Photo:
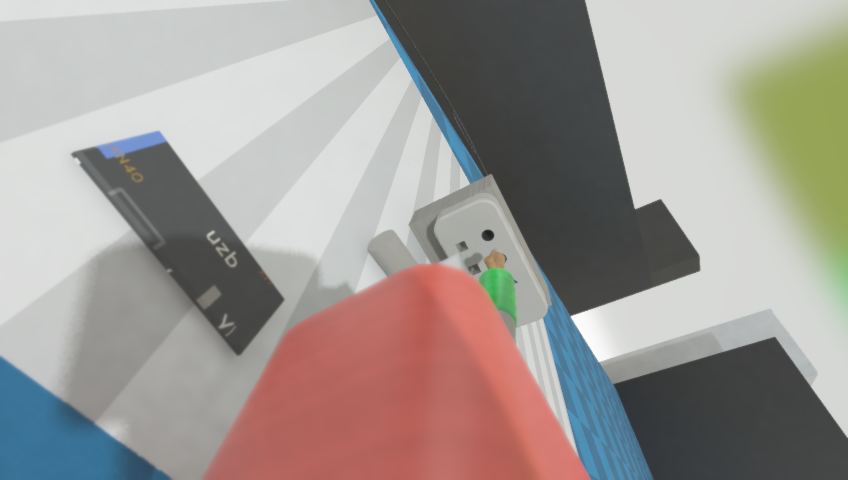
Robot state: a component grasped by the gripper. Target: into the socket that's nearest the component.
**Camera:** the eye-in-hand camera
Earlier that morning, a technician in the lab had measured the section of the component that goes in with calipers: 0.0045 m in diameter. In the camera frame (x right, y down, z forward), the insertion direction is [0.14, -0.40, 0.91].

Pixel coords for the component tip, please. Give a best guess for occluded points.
(496, 253)

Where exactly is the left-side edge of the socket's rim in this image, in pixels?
(481, 235)

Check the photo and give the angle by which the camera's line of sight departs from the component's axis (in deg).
26°

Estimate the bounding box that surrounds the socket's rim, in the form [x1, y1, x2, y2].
[481, 229, 493, 240]

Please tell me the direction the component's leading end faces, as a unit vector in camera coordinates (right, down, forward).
[0.15, -0.40, 0.90]

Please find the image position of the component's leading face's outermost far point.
(496, 258)

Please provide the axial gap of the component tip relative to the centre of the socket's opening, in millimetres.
14.3 mm

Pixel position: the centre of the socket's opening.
(487, 235)

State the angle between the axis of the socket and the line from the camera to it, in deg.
23°

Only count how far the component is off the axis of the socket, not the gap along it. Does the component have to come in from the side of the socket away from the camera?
Yes

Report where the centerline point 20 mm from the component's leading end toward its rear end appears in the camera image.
(496, 277)

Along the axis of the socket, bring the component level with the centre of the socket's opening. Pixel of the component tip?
(495, 238)

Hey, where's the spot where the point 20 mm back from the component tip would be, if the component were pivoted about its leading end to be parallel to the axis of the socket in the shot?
(497, 277)
